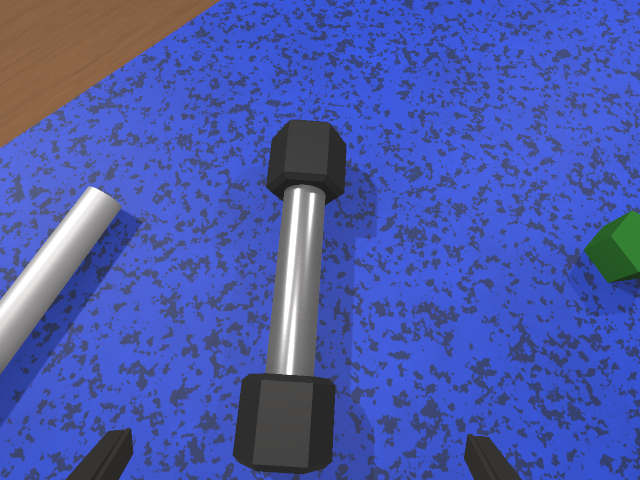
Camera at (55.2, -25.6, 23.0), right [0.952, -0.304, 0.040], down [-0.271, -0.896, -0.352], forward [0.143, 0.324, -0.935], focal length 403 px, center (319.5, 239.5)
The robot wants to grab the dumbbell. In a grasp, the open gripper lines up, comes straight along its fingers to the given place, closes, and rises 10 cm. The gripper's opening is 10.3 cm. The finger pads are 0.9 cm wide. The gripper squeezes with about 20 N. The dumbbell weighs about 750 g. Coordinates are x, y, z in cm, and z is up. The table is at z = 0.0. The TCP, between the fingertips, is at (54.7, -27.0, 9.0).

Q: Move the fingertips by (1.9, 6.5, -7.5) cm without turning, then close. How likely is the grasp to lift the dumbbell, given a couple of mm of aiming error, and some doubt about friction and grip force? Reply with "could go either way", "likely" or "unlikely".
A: likely

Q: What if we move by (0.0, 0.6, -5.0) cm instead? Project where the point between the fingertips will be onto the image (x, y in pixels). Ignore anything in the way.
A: (297, 415)

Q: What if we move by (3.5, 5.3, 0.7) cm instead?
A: (353, 249)

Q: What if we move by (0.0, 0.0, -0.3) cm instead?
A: (301, 441)

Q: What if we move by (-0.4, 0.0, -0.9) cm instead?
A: (289, 443)

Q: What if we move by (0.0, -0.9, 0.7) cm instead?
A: (310, 479)

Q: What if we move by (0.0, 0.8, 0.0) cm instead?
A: (294, 417)
